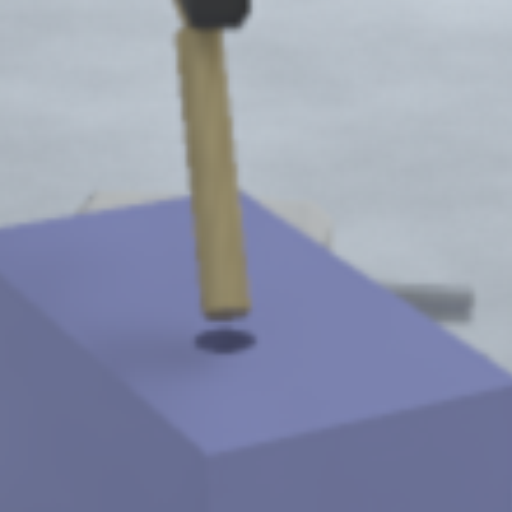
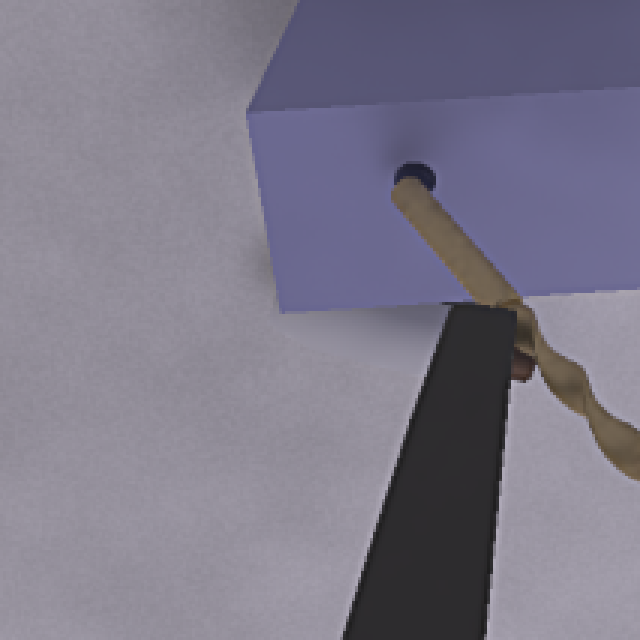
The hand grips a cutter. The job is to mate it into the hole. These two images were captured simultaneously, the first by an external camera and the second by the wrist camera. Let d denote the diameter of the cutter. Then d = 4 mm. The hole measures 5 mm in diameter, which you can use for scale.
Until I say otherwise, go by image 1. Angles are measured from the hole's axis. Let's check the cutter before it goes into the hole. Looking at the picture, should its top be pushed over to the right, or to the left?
Right

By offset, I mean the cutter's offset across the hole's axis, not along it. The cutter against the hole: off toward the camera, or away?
toward the camera

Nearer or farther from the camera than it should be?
nearer

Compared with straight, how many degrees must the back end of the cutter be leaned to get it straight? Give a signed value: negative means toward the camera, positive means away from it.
-34°

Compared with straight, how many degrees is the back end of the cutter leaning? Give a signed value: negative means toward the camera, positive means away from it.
+34°
